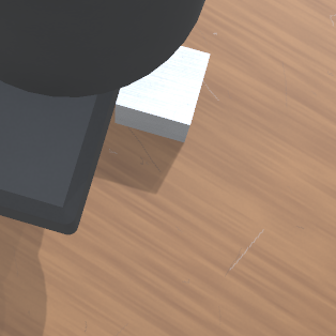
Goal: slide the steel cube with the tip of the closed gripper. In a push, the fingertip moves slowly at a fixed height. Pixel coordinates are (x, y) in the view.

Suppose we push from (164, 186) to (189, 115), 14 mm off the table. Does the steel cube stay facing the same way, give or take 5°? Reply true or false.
false
